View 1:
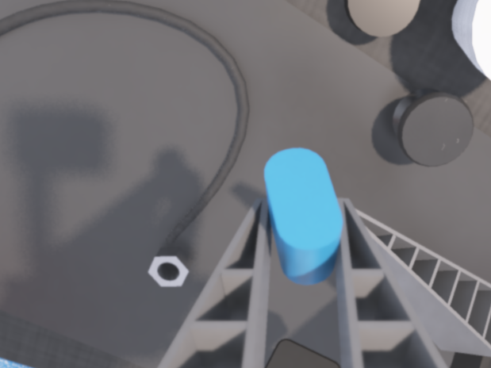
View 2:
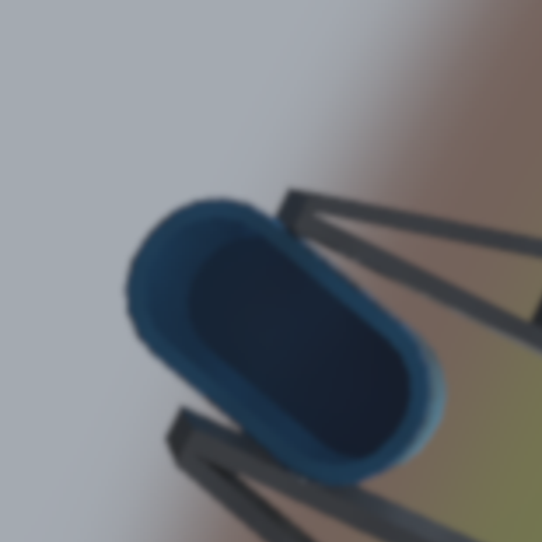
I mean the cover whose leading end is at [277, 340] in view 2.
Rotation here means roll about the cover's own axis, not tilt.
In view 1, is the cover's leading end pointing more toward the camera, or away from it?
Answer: Away
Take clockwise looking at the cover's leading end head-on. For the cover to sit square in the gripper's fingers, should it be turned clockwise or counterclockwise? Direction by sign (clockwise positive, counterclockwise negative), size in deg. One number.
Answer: -13.4
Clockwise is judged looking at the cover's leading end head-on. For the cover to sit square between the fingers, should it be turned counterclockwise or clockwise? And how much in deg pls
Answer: Counterclockwise, 13.4°
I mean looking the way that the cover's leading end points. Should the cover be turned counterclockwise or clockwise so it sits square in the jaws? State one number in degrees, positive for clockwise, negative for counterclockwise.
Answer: 13.4
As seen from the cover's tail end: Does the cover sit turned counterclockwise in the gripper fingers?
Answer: Yes
